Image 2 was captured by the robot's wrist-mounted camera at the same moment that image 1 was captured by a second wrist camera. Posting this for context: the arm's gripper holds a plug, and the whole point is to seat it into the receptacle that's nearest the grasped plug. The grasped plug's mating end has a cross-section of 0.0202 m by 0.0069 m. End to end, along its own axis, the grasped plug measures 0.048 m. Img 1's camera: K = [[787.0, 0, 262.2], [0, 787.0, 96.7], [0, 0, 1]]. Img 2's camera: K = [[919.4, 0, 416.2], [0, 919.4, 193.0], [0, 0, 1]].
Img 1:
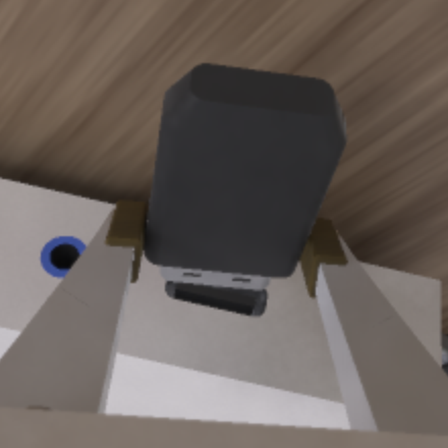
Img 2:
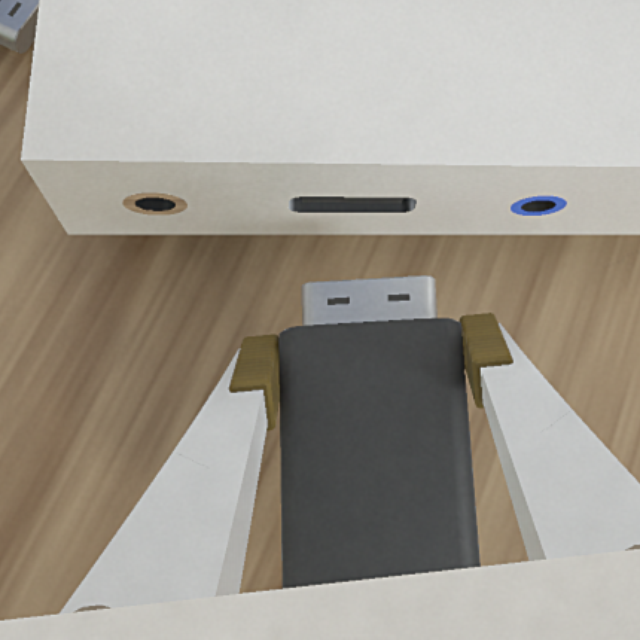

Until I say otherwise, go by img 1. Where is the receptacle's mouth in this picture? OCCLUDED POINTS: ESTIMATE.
[216, 291]
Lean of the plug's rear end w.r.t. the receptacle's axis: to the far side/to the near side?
far side
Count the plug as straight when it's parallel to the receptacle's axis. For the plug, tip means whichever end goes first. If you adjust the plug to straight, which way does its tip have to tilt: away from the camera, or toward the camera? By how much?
Away from the camera, 2 degrees
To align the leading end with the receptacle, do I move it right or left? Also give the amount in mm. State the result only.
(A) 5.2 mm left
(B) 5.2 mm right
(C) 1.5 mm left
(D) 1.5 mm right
D
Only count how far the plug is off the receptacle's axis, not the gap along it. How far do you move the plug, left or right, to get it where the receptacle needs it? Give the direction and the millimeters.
1.5 mm right
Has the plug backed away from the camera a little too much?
No
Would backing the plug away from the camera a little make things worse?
No
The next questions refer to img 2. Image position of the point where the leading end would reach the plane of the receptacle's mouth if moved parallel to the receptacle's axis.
[365, 197]
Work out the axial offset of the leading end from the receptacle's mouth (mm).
14.1 mm
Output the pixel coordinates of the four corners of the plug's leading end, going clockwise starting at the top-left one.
[299, 282], [435, 274], [433, 285], [304, 292]
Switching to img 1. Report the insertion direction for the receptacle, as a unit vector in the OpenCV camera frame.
[-0.19, 0.65, 0.74]
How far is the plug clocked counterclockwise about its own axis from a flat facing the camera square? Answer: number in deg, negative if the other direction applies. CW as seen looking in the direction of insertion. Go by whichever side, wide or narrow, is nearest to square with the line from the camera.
10
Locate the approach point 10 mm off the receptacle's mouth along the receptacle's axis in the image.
[224, 266]
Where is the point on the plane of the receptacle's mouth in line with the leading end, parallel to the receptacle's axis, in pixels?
[204, 304]
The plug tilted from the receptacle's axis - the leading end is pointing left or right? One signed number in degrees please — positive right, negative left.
1
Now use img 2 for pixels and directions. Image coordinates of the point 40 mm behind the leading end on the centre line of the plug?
[381, 566]
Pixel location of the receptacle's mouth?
[352, 205]
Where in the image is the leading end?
[368, 283]
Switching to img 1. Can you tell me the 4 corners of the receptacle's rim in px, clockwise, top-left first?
[170, 264], [269, 286], [264, 319], [162, 296]
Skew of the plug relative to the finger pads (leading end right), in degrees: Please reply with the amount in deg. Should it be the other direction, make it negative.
-2
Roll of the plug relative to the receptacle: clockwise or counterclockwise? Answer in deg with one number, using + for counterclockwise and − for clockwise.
7
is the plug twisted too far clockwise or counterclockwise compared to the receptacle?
counterclockwise
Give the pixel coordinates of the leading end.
[215, 269]
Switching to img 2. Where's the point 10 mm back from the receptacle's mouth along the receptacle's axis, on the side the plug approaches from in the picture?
[354, 264]
